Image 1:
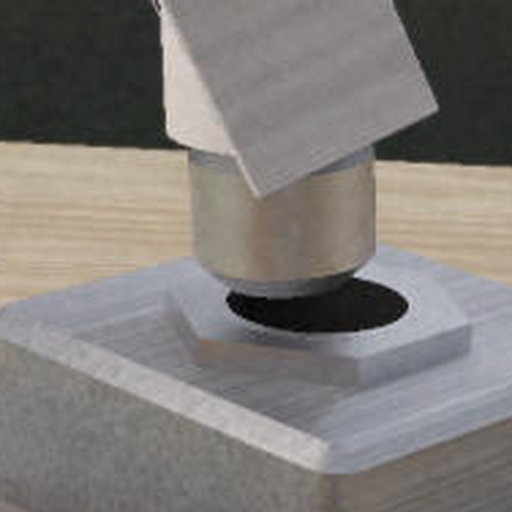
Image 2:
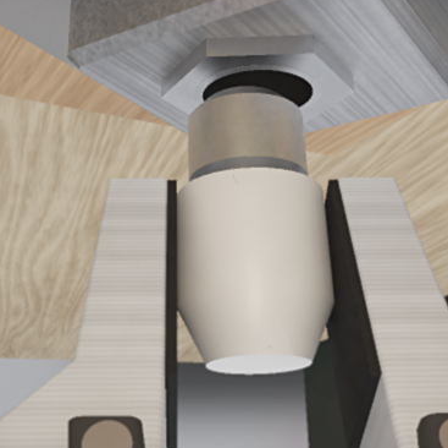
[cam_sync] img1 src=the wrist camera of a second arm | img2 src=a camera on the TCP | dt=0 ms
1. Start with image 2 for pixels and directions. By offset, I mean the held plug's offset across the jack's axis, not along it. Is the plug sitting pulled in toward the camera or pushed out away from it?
Pulled in toward the camera, 3.7 mm.
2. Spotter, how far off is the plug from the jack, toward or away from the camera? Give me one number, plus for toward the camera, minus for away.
+3.7 mm
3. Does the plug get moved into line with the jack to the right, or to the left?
right
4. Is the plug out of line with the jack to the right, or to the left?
left
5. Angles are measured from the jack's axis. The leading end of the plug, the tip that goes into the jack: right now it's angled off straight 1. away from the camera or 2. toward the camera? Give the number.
1
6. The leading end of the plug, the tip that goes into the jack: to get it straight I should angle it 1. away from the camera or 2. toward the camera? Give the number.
2
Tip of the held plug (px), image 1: [285, 276]
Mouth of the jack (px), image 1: [317, 303]
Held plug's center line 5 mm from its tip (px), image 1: [283, 223]
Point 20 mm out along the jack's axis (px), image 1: [327, 89]
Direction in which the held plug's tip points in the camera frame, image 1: [-0.01, 0.96, 0.28]
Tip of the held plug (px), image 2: [243, 106]
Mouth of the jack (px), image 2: [257, 94]
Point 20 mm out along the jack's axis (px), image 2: [263, 225]
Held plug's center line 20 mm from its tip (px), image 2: [251, 240]
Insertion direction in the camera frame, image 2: [-0.01, -0.92, 0.39]
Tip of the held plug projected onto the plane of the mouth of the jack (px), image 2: [243, 84]
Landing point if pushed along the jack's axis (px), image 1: [284, 313]
